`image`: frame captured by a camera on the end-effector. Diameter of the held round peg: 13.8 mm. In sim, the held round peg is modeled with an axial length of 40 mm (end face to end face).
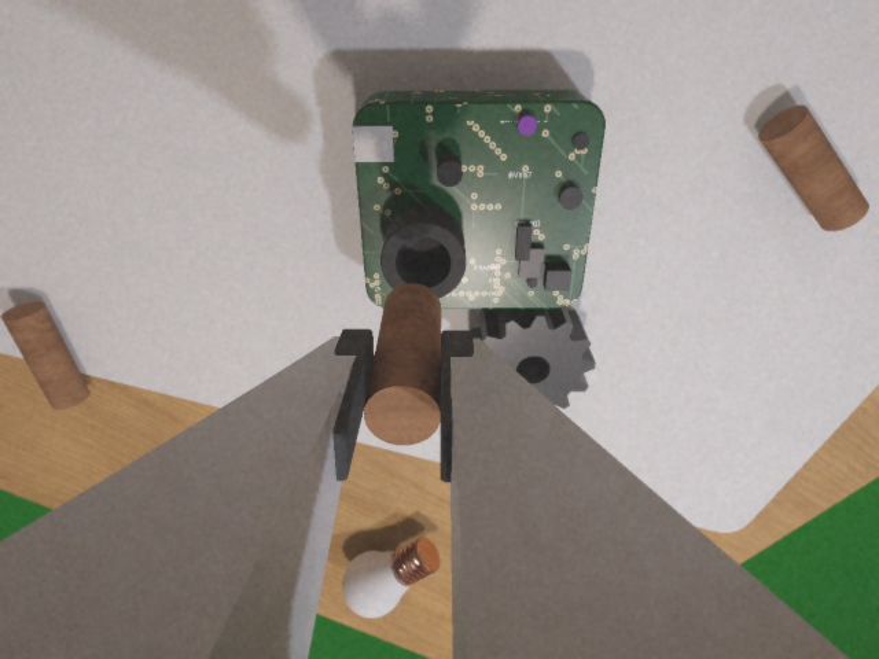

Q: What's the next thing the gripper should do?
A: Move the held round peg 2 mm right. Then guide it straight in.
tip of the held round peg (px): (412, 309)
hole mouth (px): (423, 263)
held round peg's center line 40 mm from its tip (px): (402, 415)
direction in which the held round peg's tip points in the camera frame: [0.01, -0.52, 0.85]
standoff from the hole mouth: 28 mm
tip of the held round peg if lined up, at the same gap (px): (419, 310)
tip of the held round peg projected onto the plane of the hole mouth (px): (417, 262)
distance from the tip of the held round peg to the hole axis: 2 mm
